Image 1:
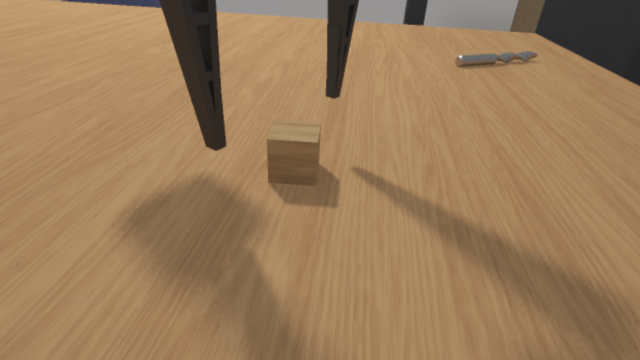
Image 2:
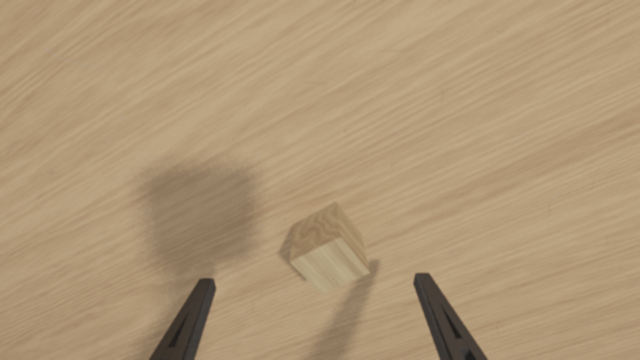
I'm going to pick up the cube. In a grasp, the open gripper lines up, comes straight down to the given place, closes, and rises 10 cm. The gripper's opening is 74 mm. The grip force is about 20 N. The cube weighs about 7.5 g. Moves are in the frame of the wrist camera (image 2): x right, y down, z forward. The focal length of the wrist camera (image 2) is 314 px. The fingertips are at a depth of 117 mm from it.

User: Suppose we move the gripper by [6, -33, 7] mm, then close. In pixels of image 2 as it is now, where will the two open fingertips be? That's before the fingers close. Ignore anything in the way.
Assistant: [237, 193] and [424, 189]

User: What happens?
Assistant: The fingers miss it, and close on air.
